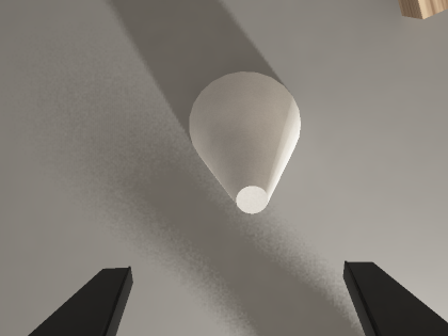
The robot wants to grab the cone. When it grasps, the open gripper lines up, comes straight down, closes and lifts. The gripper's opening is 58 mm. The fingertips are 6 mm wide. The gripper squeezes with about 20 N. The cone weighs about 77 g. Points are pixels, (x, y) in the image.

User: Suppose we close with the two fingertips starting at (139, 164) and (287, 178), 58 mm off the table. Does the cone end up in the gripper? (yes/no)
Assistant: yes
